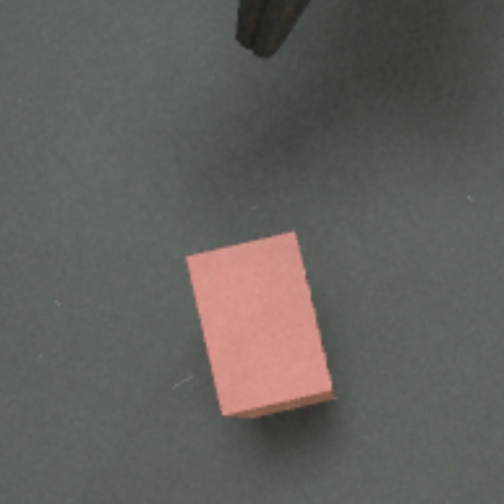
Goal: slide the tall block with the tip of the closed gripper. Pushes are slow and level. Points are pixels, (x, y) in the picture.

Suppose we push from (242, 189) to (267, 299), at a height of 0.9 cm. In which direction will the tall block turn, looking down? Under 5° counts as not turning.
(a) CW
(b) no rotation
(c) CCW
b
